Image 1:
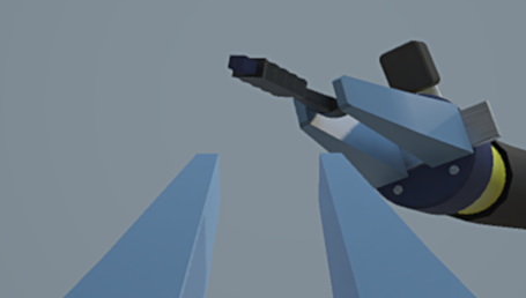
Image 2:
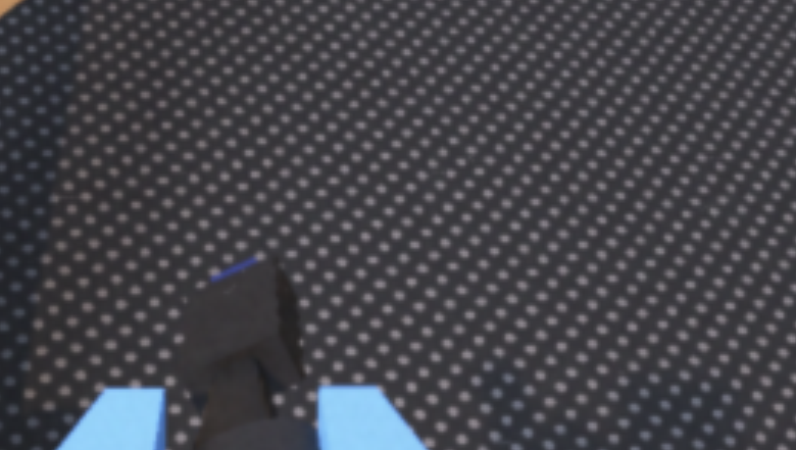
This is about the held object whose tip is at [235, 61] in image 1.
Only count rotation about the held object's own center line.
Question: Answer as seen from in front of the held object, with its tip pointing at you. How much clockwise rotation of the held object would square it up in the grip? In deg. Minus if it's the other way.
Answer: -25
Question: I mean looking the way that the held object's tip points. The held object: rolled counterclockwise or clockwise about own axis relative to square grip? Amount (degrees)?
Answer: Counterclockwise, 25°
